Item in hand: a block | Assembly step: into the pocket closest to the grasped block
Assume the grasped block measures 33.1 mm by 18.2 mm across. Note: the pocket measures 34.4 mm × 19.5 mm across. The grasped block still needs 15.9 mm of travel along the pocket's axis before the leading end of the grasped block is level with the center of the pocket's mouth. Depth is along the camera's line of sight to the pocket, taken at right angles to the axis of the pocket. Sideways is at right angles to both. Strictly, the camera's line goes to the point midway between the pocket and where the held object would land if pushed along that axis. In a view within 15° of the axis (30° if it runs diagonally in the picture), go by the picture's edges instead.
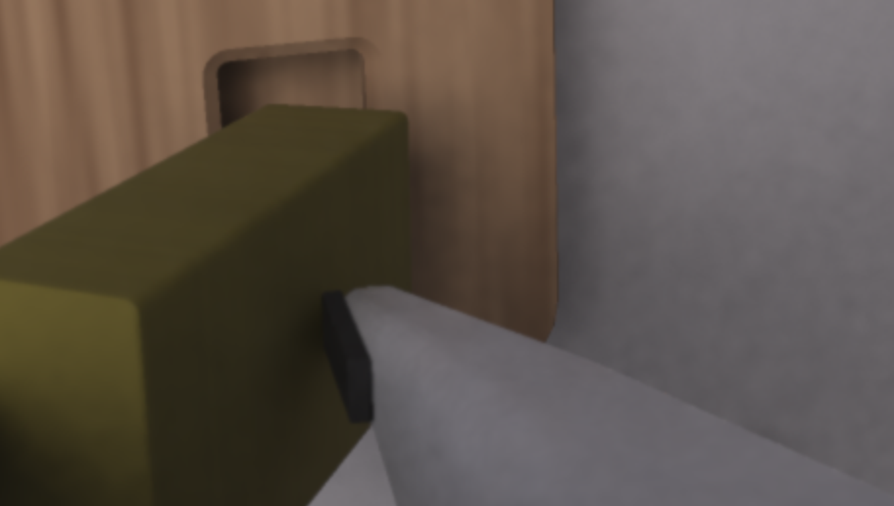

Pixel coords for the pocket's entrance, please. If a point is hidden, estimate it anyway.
[300, 184]
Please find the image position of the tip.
[338, 239]
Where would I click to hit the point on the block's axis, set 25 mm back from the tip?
[249, 315]
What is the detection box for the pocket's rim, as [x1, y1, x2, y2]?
[216, 50, 379, 311]
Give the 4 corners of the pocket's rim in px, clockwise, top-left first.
[216, 65], [366, 50], [379, 297], [237, 311]
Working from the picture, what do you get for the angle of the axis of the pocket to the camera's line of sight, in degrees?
19
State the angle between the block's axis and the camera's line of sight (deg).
29
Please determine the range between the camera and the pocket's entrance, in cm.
16.4 cm
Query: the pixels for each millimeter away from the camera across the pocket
7.1
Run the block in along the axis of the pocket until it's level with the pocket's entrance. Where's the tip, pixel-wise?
[319, 199]
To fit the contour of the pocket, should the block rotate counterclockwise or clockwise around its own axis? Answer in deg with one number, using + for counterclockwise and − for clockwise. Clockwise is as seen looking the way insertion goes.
1
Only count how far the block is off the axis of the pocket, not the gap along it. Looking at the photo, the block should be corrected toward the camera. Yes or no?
Yes
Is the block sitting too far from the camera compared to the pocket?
Yes
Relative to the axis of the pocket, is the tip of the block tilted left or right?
Right
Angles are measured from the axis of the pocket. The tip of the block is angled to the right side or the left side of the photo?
It is angled to the right side.
